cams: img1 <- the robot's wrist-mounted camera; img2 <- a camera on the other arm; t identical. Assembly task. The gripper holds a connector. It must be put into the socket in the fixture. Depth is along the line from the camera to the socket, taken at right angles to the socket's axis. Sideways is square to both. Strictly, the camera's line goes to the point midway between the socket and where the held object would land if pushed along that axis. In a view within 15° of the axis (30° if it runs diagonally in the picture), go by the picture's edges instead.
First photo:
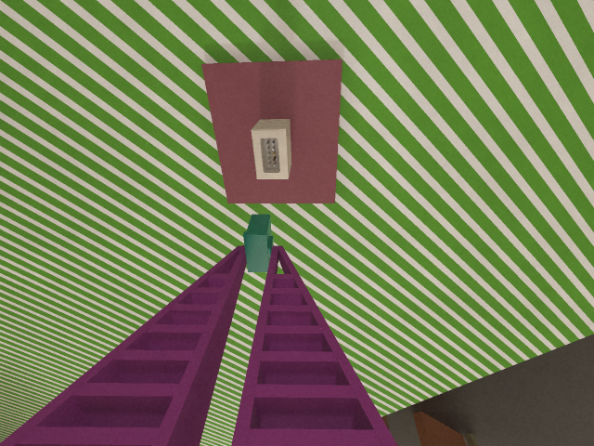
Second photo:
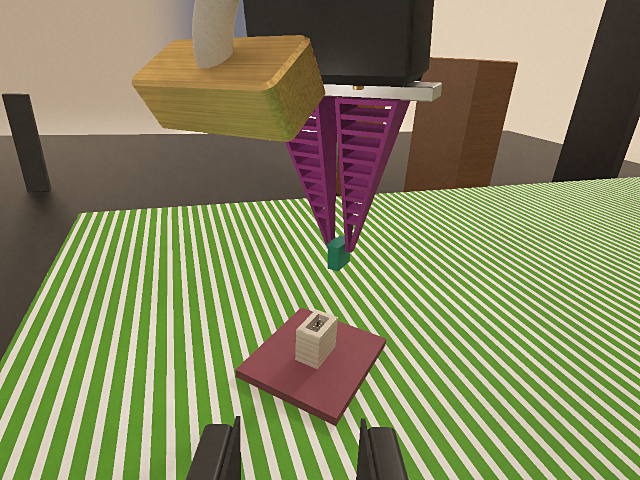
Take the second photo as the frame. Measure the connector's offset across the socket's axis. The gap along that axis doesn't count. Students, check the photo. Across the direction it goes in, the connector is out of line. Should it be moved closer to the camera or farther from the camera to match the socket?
Closer
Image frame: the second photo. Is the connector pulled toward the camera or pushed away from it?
pushed
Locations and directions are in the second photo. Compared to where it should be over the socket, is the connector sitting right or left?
right
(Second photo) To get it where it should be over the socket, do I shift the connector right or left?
left
